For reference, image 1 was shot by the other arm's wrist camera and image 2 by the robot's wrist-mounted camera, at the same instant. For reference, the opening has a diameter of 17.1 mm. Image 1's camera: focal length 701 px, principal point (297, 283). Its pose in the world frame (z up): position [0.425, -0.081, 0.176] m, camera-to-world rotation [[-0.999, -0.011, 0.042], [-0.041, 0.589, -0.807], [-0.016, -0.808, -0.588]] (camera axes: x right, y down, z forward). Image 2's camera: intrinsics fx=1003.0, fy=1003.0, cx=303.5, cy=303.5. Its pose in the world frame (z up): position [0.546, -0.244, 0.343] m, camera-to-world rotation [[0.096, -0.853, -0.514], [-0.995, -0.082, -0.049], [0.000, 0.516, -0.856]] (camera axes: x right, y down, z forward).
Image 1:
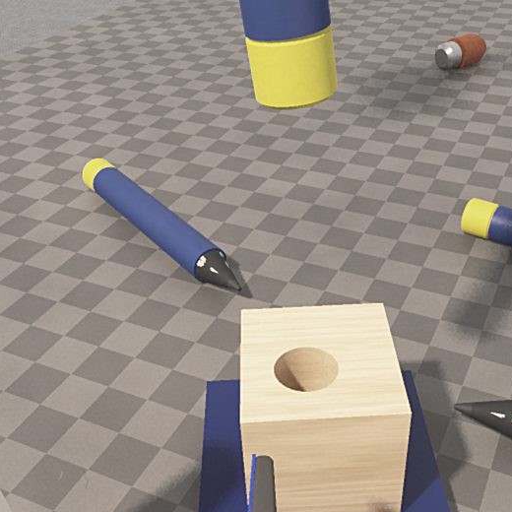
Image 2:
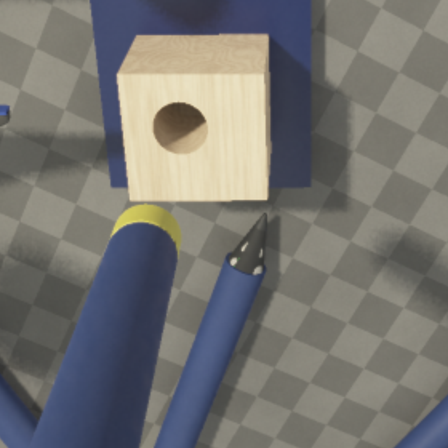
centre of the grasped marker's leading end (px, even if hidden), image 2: (148, 234)
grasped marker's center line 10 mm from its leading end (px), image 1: (290, 45)
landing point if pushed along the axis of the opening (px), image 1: (301, 368)
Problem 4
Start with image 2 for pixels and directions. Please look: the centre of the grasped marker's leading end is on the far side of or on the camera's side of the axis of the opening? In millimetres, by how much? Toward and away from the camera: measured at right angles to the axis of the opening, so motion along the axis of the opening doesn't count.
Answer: 1.1 mm to the camera's side
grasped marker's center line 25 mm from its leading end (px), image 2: (136, 274)
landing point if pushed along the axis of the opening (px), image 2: (180, 125)
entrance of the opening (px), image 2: (180, 128)
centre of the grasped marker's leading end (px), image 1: (297, 96)
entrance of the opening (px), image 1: (306, 368)
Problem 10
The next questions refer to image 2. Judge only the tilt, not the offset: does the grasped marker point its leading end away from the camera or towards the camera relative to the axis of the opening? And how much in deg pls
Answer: 7.0° away
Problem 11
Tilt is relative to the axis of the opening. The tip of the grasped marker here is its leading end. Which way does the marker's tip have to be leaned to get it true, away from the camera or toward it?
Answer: Toward
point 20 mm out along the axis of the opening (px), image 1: (305, 308)
